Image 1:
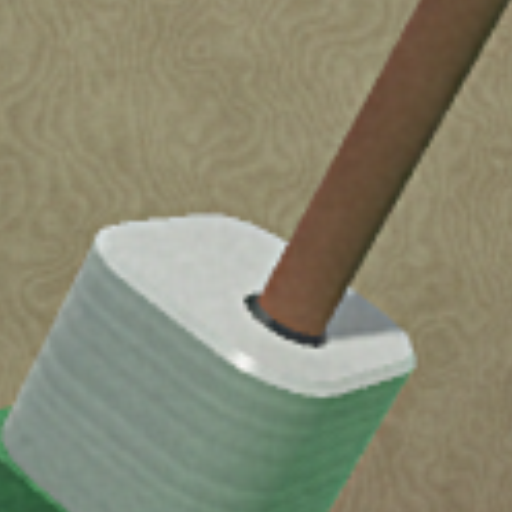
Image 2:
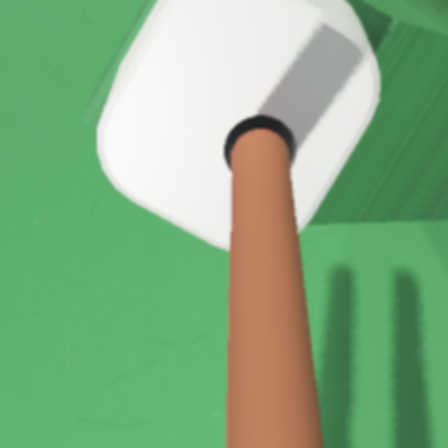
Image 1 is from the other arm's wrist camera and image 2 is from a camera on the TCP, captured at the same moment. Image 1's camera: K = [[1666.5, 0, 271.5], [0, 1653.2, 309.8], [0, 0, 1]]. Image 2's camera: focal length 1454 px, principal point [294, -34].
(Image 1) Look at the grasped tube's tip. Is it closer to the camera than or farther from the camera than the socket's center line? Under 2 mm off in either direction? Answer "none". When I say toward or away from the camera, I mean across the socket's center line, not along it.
none
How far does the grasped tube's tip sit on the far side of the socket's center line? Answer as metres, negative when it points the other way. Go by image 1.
-0.001
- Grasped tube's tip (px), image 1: [291, 313]
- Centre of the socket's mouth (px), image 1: [286, 320]
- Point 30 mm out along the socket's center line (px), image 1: [409, 97]
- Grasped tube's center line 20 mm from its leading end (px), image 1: [372, 167]
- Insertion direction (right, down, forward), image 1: [-0.45, 0.82, 0.36]
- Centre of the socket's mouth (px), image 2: [260, 150]
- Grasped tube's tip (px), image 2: [260, 157]
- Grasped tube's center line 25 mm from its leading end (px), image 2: [263, 213]
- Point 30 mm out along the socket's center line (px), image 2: [263, 218]
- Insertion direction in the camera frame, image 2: [-0.04, -0.16, 0.99]
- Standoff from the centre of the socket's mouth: 0.001 m
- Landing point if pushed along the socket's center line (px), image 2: [260, 155]
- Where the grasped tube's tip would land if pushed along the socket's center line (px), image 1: [286, 322]
